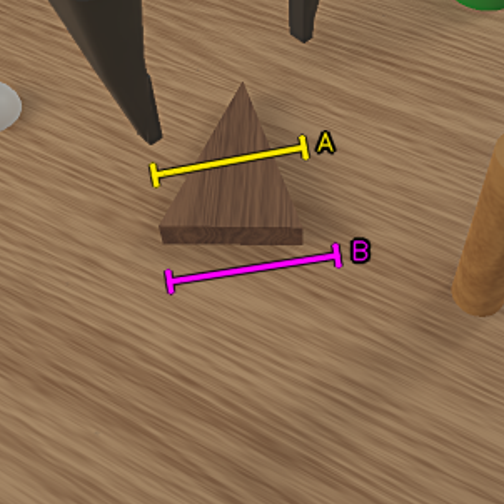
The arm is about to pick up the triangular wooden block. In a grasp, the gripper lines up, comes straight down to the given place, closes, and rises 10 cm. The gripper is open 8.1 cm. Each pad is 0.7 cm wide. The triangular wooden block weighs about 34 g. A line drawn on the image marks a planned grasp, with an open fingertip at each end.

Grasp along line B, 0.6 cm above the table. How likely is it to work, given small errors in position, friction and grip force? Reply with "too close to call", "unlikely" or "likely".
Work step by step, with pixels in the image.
Open fingertips: [169, 281] and [337, 255]
Way in: clear.
Between the pads: nothing. They close 0.9 cm to the side of it.
Answer: unlikely
